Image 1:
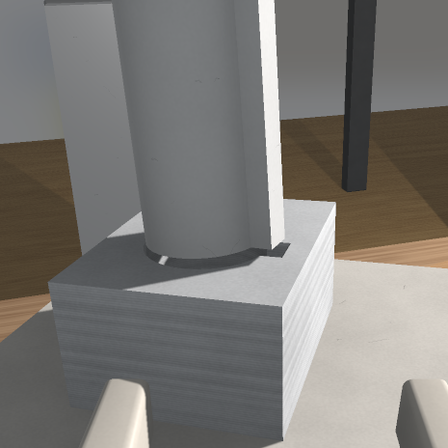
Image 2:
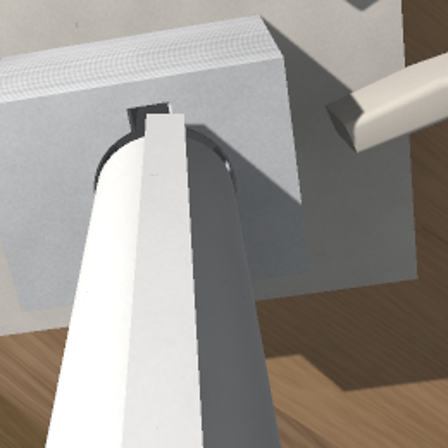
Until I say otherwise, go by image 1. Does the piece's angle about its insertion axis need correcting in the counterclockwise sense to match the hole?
Yes.
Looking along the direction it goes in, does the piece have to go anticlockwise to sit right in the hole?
Yes
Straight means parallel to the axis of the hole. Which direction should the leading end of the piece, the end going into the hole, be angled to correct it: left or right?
left
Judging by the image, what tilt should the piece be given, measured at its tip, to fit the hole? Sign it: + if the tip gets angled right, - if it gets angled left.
-2.1°
